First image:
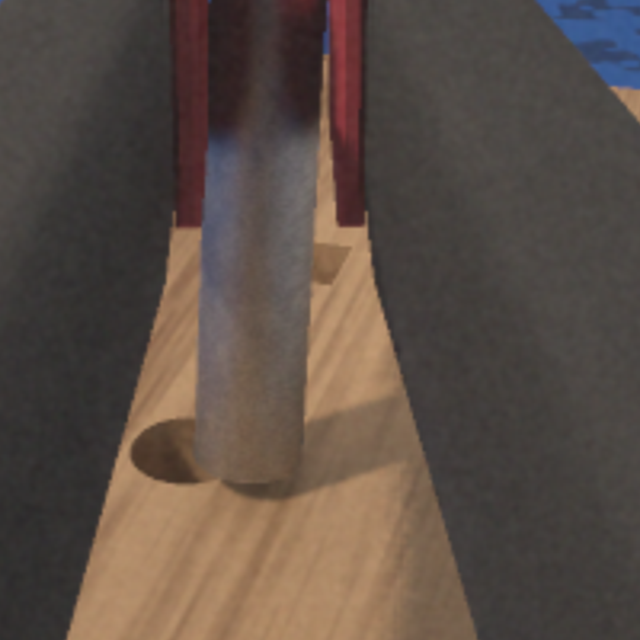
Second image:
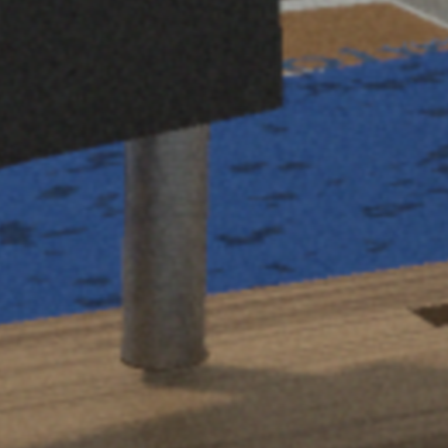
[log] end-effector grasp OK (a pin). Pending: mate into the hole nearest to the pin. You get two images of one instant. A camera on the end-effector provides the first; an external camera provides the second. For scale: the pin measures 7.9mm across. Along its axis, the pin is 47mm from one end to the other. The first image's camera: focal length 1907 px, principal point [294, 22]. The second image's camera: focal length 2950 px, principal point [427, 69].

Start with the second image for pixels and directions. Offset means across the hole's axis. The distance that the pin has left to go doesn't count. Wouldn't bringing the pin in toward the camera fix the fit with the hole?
No
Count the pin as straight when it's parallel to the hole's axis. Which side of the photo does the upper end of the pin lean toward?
The right.
